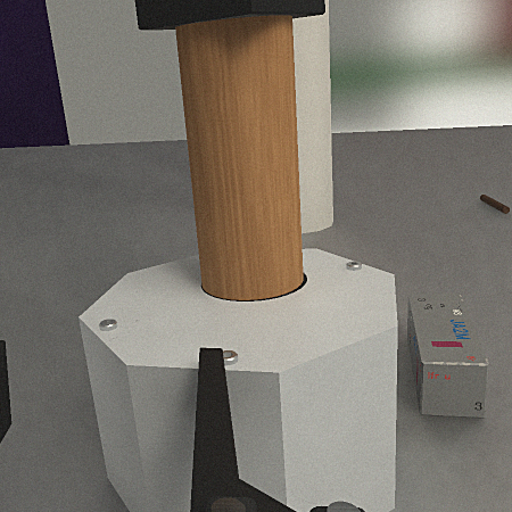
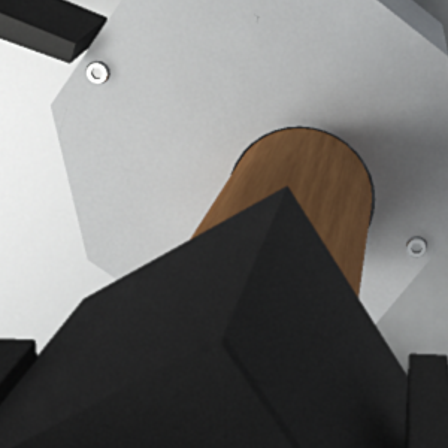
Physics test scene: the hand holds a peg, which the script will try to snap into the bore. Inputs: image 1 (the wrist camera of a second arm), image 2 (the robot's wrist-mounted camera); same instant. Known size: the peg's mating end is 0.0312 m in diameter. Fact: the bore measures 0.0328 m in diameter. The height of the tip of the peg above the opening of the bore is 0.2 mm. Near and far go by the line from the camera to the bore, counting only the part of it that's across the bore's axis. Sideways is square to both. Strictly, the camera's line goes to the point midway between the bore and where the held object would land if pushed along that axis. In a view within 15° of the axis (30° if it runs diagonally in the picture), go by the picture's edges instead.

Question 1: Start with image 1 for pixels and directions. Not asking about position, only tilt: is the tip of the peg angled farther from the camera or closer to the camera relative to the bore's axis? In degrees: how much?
0.0°
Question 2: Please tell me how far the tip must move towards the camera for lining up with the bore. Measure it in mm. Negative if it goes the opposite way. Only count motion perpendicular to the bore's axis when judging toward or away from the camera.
-0.1
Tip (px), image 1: (252, 280)
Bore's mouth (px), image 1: (253, 280)
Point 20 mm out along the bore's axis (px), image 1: (249, 217)
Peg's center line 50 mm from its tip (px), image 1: (240, 113)
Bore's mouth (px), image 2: (301, 198)
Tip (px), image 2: (301, 196)
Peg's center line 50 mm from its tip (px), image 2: (271, 280)
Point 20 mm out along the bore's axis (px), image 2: (290, 227)
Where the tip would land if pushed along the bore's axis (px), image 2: (301, 196)
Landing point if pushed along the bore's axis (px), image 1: (252, 281)
